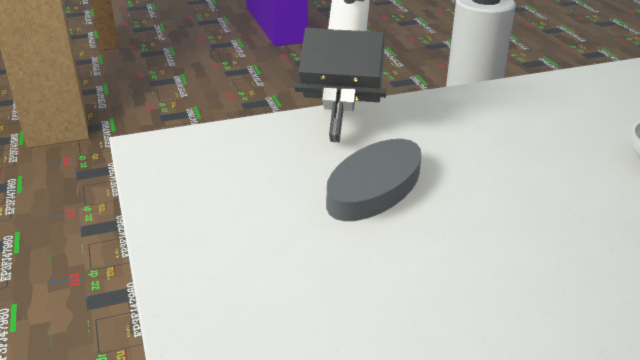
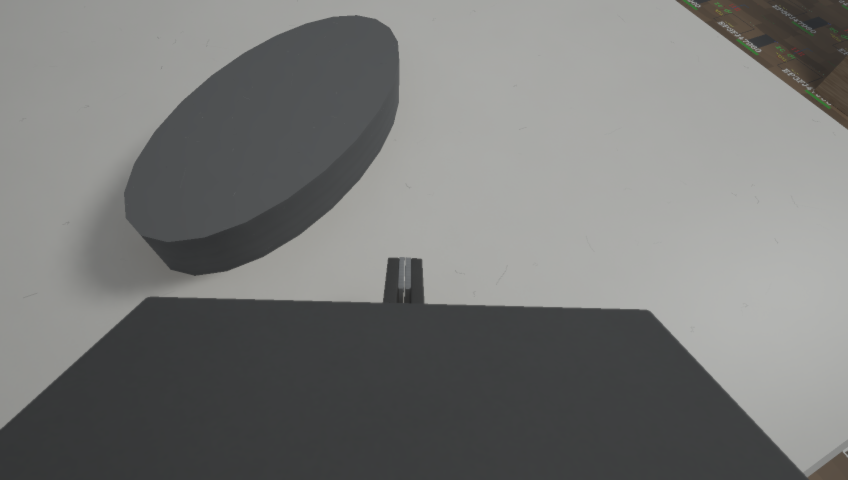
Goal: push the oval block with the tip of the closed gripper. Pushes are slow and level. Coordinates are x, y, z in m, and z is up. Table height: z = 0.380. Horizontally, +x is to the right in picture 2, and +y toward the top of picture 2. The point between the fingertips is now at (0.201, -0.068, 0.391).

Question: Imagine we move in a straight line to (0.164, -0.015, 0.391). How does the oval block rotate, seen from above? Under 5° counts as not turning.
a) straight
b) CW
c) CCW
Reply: a

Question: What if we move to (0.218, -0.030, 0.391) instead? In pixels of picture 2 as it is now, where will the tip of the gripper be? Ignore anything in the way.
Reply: (453, 191)

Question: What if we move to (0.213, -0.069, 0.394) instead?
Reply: (442, 283)

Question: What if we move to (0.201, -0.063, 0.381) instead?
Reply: (404, 286)

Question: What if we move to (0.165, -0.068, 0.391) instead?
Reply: (284, 282)

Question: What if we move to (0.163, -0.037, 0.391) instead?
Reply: (293, 202)

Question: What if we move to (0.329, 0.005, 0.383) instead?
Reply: (707, 146)

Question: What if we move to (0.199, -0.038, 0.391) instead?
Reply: (399, 208)
